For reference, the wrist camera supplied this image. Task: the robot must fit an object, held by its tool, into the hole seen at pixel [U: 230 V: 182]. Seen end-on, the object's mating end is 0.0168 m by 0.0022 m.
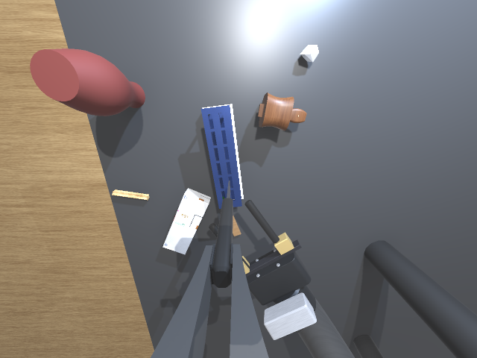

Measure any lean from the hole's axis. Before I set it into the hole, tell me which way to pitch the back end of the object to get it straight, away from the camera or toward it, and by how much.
Toward the camera by 3°
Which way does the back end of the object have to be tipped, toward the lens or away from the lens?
Toward the lens
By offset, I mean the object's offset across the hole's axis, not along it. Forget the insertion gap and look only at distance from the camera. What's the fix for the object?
Move it away from the camera.
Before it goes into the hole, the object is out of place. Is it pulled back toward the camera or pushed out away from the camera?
Pulled back
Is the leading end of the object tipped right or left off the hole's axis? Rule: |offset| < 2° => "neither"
neither
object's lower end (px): (229, 185)
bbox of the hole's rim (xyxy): [228, 176, 233, 188]
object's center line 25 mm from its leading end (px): (228, 194)
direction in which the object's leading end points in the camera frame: [-0.01, -0.39, 0.92]
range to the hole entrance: 26.7 cm
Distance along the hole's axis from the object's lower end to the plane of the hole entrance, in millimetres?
Can't tell exactly at this size: about 16 to 44 mm. A closer look would help.
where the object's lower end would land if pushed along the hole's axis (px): (230, 178)
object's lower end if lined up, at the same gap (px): (230, 190)
